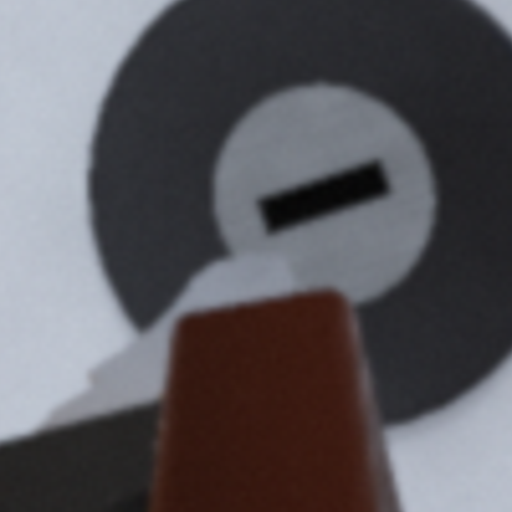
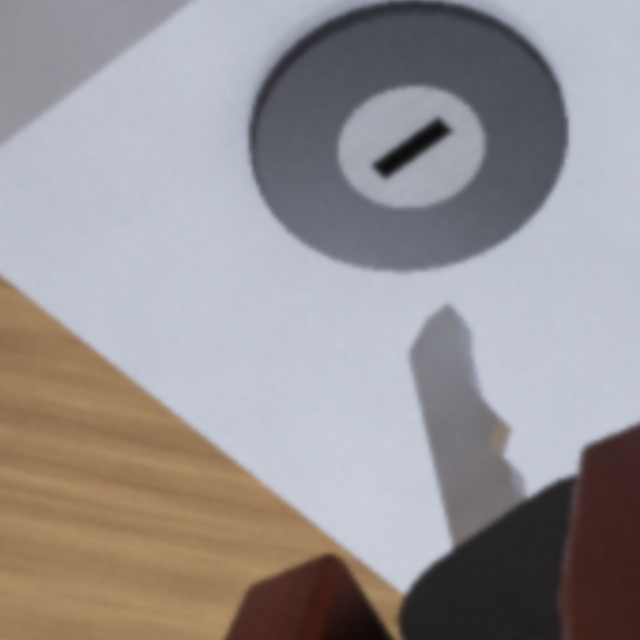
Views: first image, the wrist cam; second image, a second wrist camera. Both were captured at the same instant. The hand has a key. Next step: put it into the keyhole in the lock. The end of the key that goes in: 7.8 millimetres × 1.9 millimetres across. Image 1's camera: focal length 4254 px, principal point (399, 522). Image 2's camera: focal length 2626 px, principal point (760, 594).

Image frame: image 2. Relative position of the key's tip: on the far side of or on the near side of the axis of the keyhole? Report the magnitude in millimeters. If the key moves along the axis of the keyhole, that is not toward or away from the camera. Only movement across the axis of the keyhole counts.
0.0 mm
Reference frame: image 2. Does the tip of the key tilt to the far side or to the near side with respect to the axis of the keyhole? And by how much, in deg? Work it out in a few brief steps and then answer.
If it were straight, the key would be seen about 39° from end-on
It's seen about 34° from end-on
Its rear end leans 39 - 34 = 5° to the near side, so its tip points to the far side
=> Far side, 5°
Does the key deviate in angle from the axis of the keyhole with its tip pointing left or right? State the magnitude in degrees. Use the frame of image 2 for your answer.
Left, 2°
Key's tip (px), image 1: (238, 273)
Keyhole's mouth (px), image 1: (323, 196)
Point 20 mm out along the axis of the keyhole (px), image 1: (256, 255)
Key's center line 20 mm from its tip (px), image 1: (140, 380)
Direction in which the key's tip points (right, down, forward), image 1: [0.22, -0.33, 0.92]
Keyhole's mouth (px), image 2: (411, 148)
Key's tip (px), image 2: (444, 316)
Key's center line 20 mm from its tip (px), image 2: (478, 448)
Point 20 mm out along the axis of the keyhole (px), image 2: (438, 278)
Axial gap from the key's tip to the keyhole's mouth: 25.3 mm
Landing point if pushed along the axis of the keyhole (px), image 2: (410, 148)
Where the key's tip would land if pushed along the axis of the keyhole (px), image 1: (326, 197)
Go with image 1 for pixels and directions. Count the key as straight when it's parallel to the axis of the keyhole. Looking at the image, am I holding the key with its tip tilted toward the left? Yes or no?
No
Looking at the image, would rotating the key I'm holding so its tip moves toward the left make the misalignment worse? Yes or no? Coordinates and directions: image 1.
No
